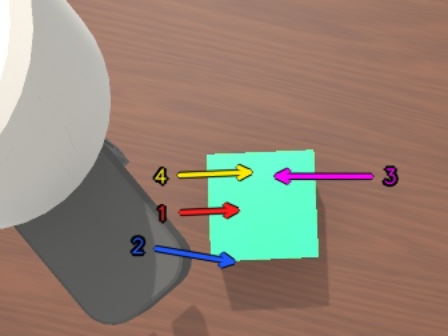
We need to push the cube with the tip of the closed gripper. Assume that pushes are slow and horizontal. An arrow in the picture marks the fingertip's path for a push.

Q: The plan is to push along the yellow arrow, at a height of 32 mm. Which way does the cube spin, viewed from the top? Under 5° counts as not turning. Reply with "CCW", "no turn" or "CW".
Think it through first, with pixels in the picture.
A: The push goes from (179, 175) to (249, 172).
In the picture, it goes mostly right.
The center of mass is at (262, 208).
The push's line passes above the center of mass.
Pushing right, above the center of mass, turns it clockwise.
Answer: CW
